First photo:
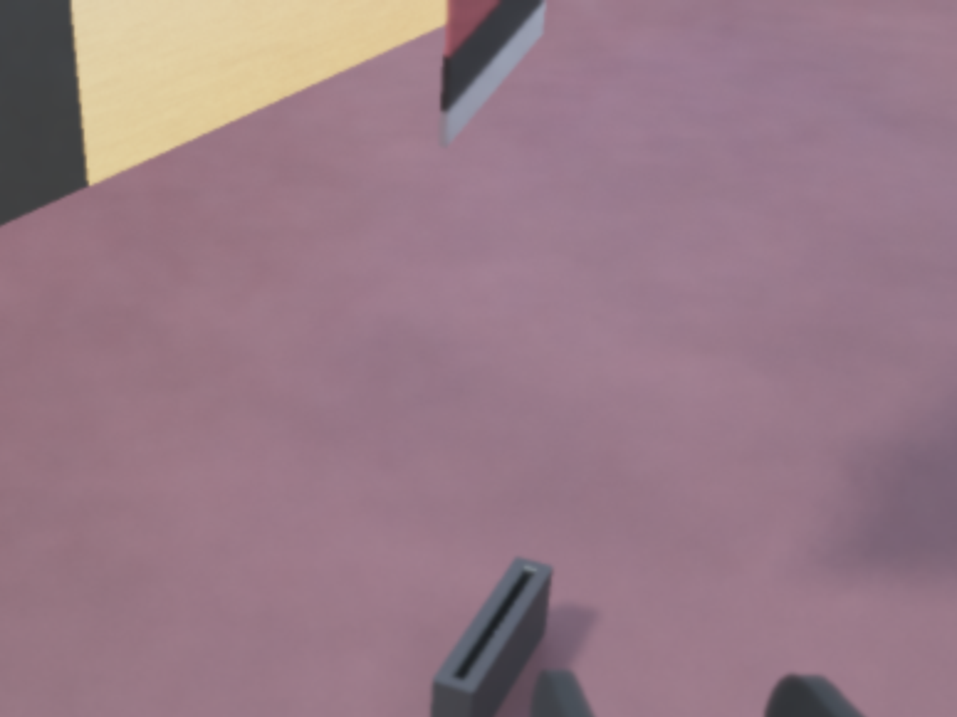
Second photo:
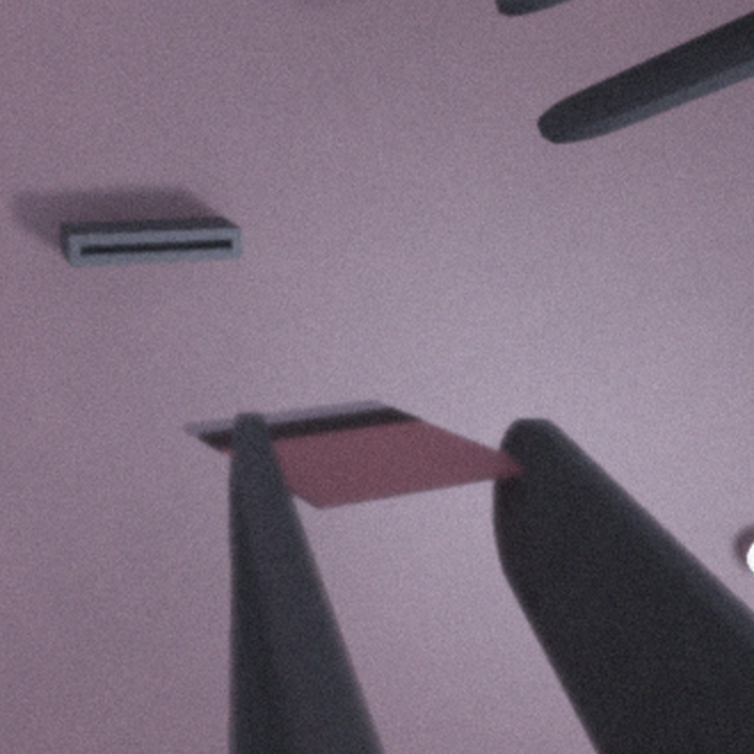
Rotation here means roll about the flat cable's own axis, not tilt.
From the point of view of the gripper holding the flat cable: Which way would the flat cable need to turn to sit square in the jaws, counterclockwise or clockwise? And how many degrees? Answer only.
Clockwise, 2 degrees
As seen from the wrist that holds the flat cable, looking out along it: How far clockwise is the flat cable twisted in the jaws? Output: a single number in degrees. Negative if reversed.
-2
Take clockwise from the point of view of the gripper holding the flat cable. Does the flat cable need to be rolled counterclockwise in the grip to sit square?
No
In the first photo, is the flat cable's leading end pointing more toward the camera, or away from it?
Away
